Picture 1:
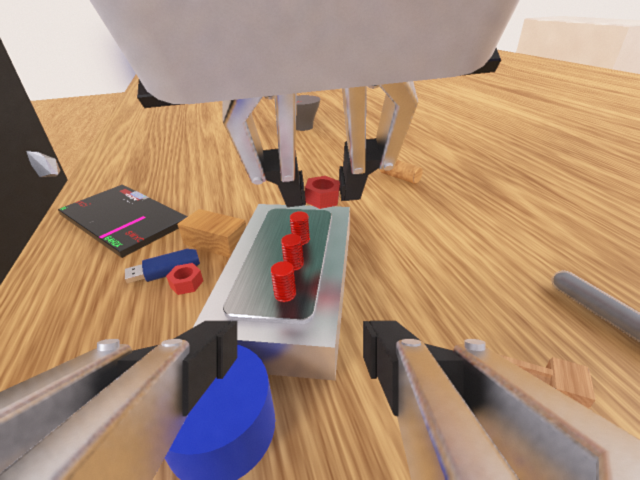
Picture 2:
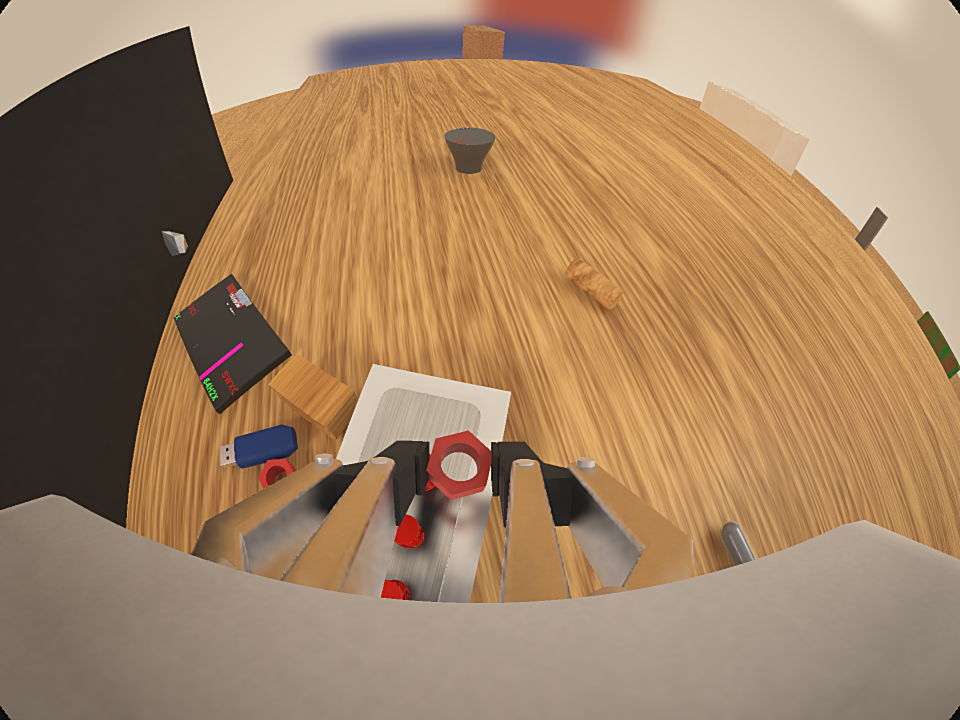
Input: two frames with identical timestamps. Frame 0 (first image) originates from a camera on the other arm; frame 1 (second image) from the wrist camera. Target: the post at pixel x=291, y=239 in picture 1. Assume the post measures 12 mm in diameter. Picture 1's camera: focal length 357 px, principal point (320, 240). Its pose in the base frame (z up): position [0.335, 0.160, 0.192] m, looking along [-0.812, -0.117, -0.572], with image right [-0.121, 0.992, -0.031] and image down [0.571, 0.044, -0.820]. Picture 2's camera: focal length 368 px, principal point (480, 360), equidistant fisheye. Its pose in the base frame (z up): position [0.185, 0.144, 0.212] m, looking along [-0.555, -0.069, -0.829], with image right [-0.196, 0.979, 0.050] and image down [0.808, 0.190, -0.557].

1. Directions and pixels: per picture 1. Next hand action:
Swing the held piece's rear end 3.3 degrees to the left and 2.4 degrees away from the viewer, pivoting on its leading end. Shift the held piece 19.3 mm to the left and 20.1 mm toward the viewer. Then slide it straight on.
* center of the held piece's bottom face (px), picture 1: (322, 199)
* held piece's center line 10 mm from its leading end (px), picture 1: (322, 184)
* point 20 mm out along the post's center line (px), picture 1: (288, 208)
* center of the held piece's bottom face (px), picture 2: (458, 469)
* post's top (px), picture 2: (403, 529)
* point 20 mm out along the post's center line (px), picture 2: (394, 520)
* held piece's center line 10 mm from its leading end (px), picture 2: (460, 462)
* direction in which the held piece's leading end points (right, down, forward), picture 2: [-0.11, 0.52, 0.85]
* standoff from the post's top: 13.4 mm
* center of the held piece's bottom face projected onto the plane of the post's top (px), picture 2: (458, 479)
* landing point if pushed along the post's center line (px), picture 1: (322, 218)
